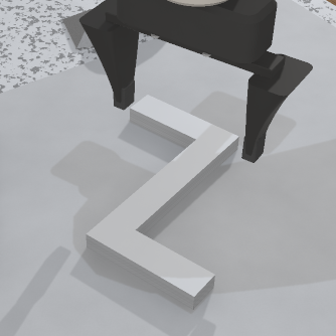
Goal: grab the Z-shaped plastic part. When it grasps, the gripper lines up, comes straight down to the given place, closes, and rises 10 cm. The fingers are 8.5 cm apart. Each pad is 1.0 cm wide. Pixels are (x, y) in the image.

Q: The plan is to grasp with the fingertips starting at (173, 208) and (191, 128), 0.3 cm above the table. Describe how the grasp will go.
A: A finger hits the Z-shaped plastic part on the way in.
